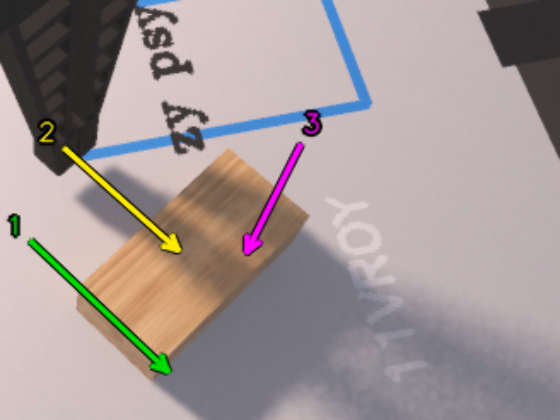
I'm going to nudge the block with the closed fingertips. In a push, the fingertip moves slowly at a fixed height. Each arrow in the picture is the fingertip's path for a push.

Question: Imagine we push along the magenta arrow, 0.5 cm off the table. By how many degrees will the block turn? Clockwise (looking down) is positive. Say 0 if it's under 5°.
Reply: 9
